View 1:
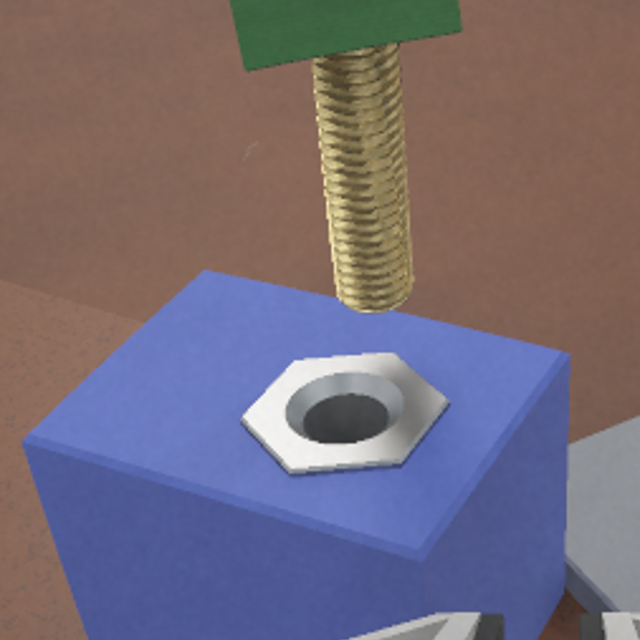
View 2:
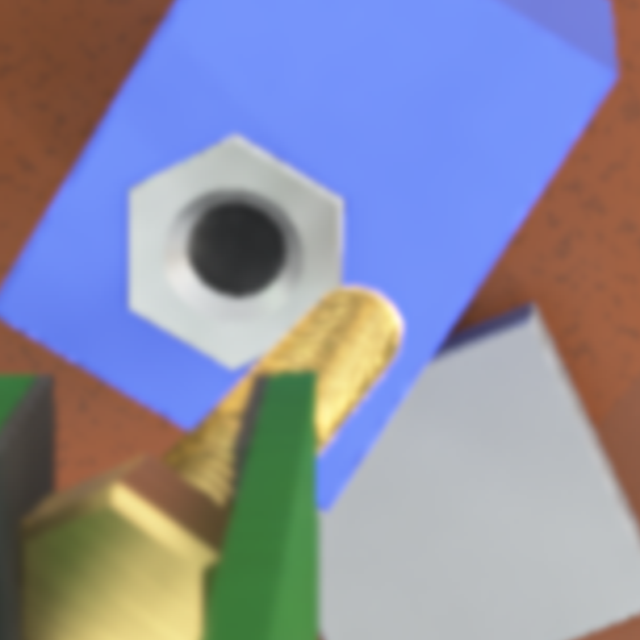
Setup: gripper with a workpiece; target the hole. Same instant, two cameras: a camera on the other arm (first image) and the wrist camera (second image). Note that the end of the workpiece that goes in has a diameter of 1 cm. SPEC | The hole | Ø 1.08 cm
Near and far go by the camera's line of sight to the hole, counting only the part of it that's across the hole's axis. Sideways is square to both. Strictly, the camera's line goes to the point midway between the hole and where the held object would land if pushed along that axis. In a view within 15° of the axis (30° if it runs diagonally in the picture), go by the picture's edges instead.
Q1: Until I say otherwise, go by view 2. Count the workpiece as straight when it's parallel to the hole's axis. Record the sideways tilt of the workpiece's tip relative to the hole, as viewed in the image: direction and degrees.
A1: Right, 10°
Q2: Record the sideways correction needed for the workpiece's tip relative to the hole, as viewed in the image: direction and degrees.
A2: Left, 10°
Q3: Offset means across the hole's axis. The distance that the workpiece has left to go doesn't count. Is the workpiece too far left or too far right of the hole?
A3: right
